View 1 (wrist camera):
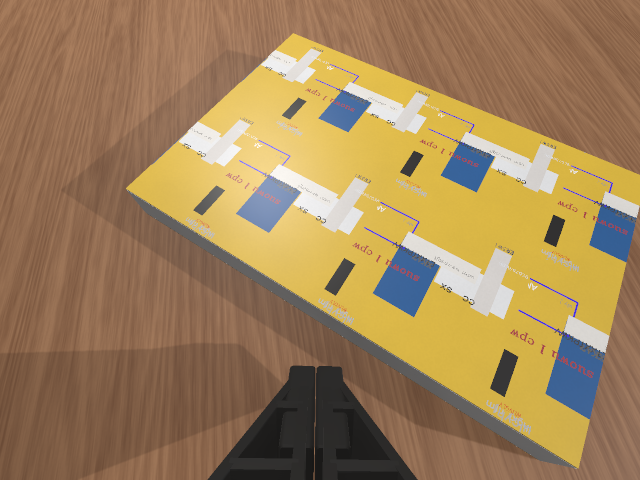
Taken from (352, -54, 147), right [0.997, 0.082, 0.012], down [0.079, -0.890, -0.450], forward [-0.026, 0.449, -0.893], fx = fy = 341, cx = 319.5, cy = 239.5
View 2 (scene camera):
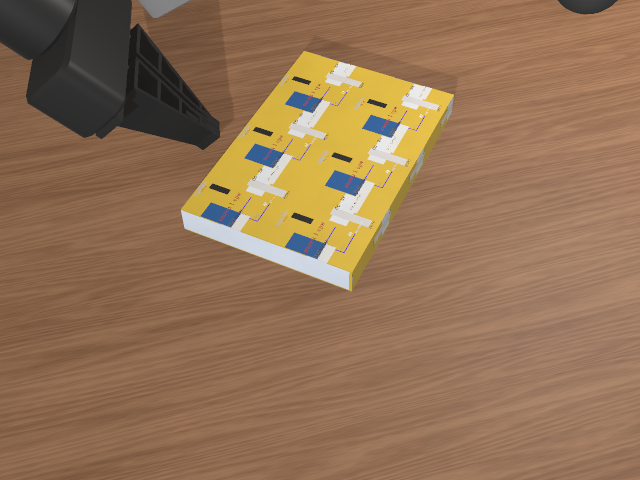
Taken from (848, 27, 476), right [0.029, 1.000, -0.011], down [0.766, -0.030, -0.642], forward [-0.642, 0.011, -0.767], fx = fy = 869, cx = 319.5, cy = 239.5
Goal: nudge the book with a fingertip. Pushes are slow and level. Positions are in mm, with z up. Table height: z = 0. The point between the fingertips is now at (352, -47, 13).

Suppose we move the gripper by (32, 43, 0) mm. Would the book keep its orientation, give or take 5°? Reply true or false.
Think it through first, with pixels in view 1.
The push goes from (315, 389) to (401, 283).
In view 1, it goes mostly up.
The center of mass is at (386, 196).
The push's line passes right of the center of mass.
Pushing up, right of the center of mass, turns it counterclockwise.
Answer: false
